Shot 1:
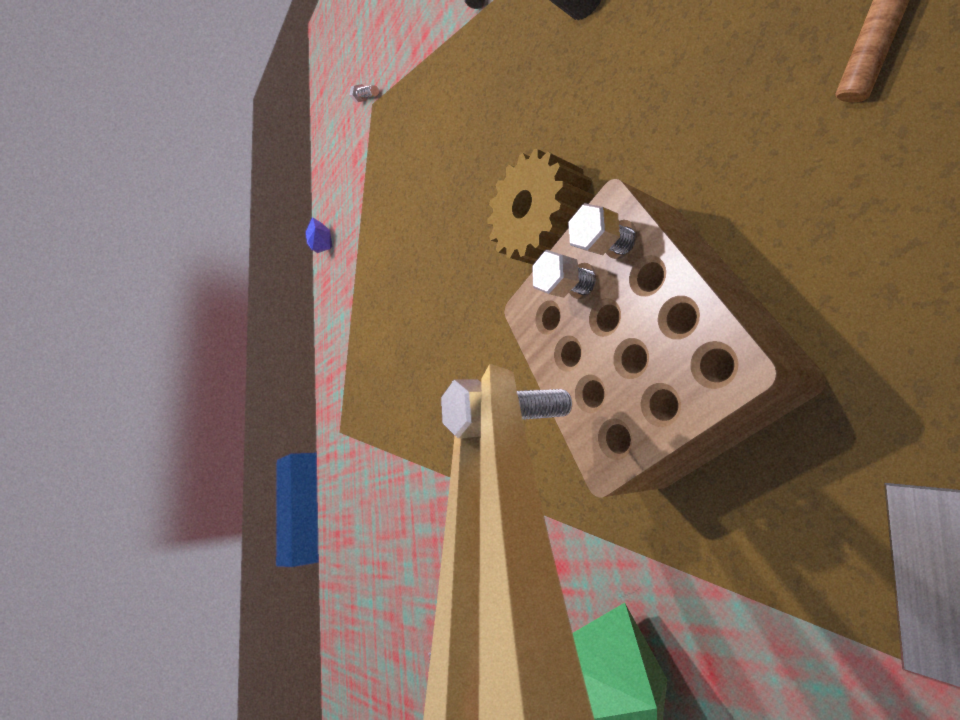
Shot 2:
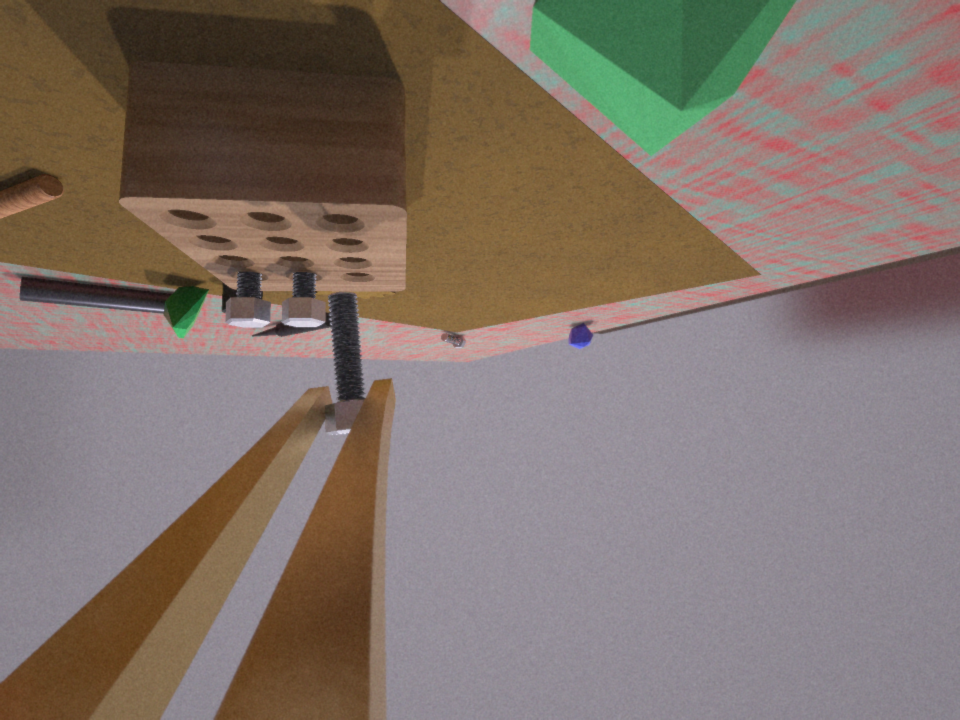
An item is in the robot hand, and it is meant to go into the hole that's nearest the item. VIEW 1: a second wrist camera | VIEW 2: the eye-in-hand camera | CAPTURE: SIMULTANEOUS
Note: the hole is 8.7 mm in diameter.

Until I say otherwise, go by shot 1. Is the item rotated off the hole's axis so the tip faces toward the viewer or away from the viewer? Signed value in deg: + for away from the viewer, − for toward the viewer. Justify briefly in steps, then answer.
If it were straight, the item would be seen about 42° from end-on
It's seen about 45° from end-on
Its rear end leans 45 - 42 = 3° away from the viewer, so its tip points toward the viewer
=> -3

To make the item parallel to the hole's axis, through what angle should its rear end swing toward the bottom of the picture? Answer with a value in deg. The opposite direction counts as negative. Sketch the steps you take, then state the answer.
Tip at (563, 402)
30 mm back along its center line: (477, 407)
If it were straight, that would be at (482, 399)
The difference has a component of 8.3 px toward the bottom of the picture
At about 4.0 px/mm, that's 8.3 / 4.0 = 2.1 mm
Its rear end leans asin(2.1 / 30) = 4° that way, so its tip points toward the top of the picture
=> -4

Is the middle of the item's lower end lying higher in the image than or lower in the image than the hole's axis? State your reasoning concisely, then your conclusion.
Tip at (563, 402), hole at (589, 393)
Gap along the axis ≈ 15.8 mm
Pushed straight in, it lands at (597, 404)
Its miss has a component of 10.0 px toward the bottom of the picture
Scale that way ≈ 3.23 px/mm
Offset = 10.0 / 3.23 = 3.1 mm
=> Lower

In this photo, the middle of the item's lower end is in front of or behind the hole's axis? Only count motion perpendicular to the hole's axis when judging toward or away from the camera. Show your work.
Shot 1: tip at (563, 402), hole at (589, 393)
Shot 2: tip at (342, 295), hole at (347, 245)
Let g be the gap along the axis, d the offset away from shot 1's camera, and s the offset downward in shot 1
s ≈ 3.1 mm
In shot 1 it looks 7.3 mm out along the axis: 0.63 g + 0.78 d - 0.01 s = 7.3
In shot 2 it looks 13.4 mm out along the axis: 0.94 g + 0.17 d - 0.29 s = 13.4
Solving: g = 15.8 mm, d = -3.4 mm
=> In front
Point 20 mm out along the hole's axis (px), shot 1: (545, 391)
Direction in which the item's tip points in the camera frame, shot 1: [0.82, 0.03, 0.57]
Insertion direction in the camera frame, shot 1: [0.79, 0.10, 0.61]
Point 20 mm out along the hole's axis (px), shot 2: (347, 313)
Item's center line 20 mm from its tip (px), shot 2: (348, 367)
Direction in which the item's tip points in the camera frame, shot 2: [-0.12, -0.98, 0.15]
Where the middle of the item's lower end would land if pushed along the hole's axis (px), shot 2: (342, 240)
